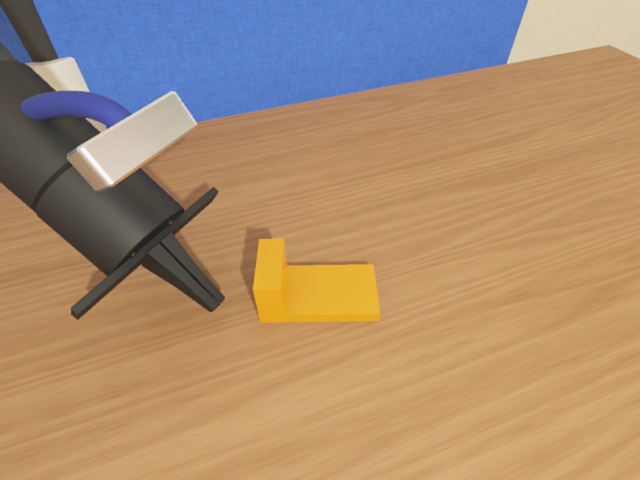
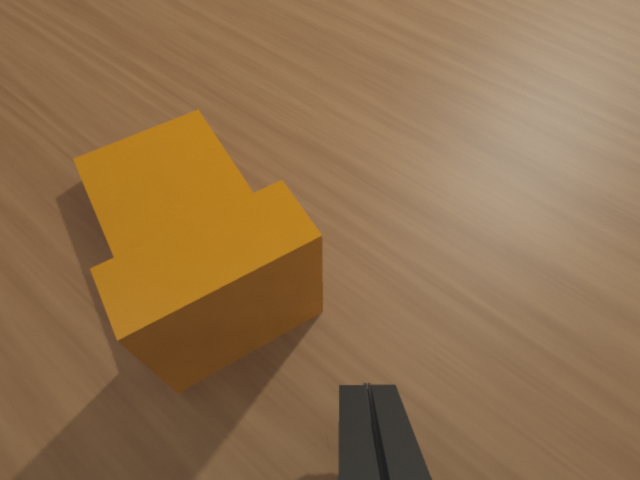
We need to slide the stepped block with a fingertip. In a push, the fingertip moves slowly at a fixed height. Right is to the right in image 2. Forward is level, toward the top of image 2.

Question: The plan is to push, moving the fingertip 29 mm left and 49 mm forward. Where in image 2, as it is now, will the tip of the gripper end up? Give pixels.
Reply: (258, 225)

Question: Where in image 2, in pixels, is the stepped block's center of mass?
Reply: (200, 248)

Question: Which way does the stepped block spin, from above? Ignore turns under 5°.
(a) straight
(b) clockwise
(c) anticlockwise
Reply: c

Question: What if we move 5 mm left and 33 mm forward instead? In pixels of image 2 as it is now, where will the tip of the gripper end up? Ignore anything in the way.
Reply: (340, 272)
